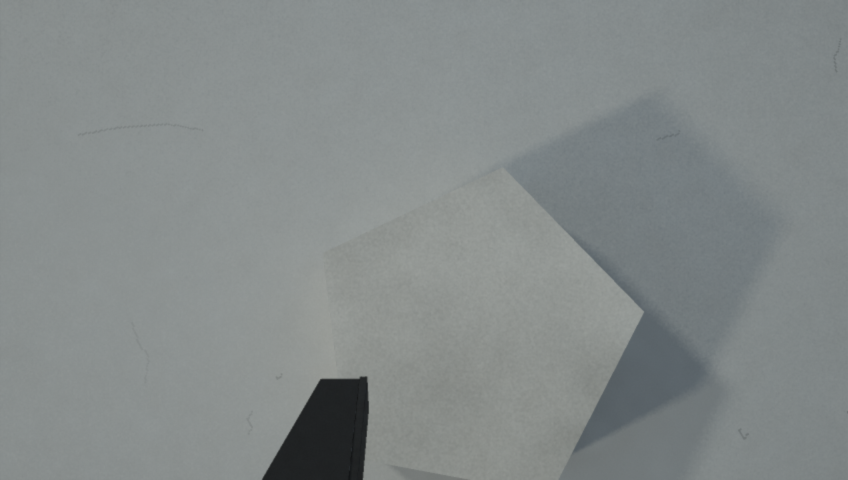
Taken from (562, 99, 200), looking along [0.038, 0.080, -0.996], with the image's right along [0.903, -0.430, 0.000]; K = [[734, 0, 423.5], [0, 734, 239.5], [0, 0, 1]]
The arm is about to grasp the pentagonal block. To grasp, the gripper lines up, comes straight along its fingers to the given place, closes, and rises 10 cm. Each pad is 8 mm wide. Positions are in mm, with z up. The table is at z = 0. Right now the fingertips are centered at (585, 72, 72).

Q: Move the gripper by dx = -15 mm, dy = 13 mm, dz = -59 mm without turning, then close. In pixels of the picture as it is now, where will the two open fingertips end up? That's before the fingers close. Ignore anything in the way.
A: (308, 343) and (640, 345)

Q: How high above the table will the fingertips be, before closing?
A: 13 mm

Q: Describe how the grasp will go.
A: It's held firmly, and lifts cleanly.

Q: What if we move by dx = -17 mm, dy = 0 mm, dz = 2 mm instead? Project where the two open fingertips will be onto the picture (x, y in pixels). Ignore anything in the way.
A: (278, 436) and (774, 439)
